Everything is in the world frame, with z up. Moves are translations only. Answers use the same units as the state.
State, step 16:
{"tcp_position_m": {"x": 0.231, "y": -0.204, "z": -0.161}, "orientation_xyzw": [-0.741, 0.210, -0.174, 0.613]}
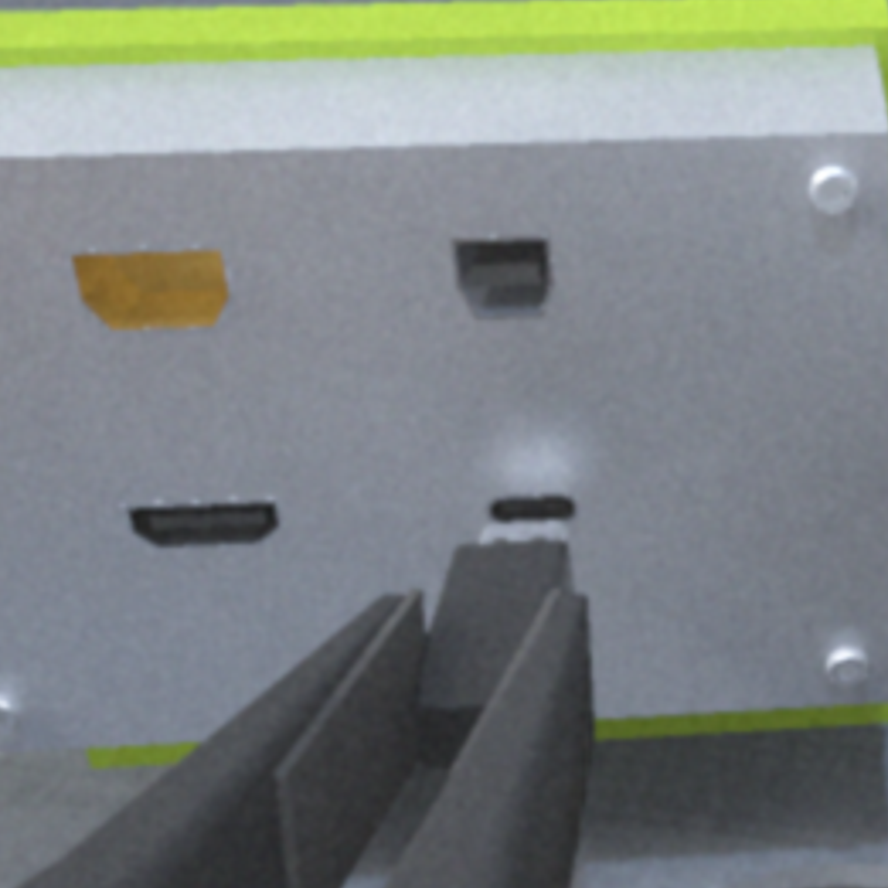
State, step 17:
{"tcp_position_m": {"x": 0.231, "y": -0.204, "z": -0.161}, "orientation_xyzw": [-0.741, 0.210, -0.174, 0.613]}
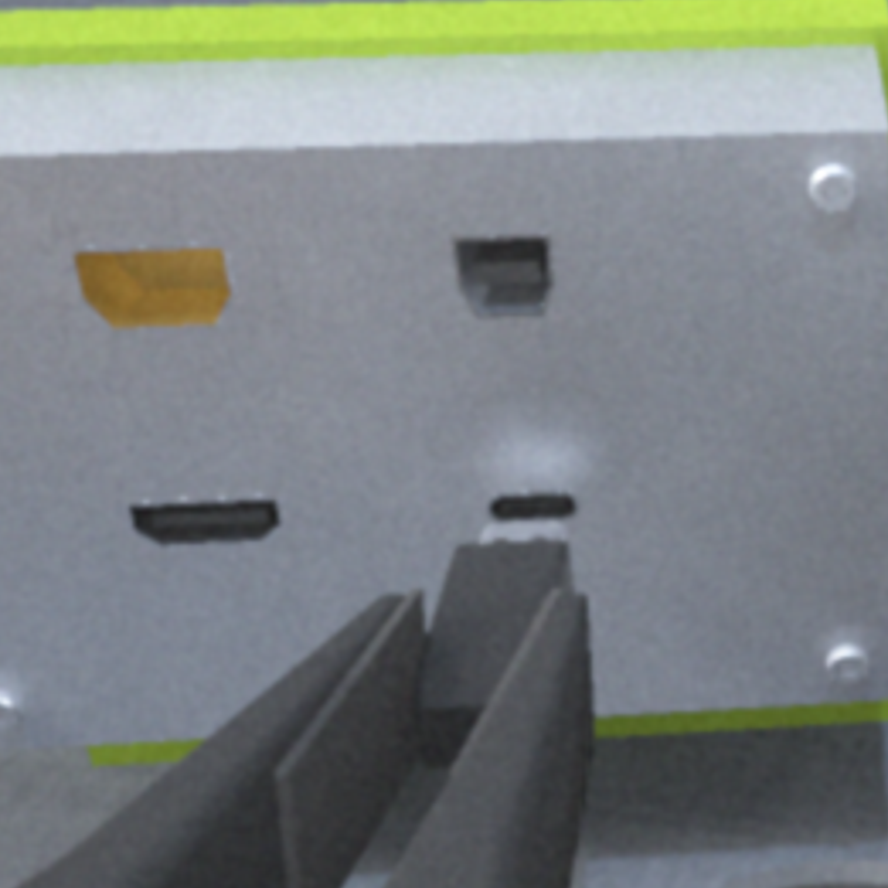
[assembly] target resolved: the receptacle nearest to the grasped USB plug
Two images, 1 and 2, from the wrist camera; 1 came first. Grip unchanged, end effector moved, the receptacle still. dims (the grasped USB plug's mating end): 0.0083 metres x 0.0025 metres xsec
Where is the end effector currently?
{"x": 0.231, "y": -0.204, "z": -0.161}
